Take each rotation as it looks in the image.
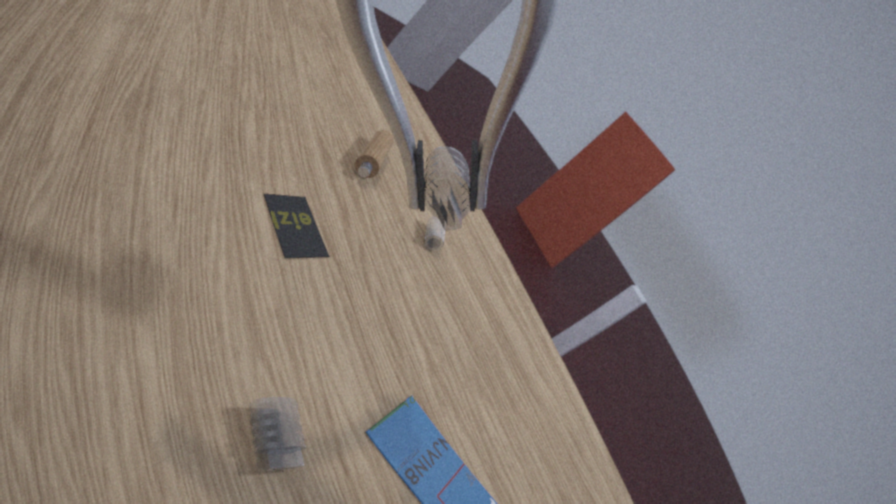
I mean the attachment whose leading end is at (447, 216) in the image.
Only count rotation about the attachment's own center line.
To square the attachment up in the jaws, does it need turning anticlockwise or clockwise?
clockwise
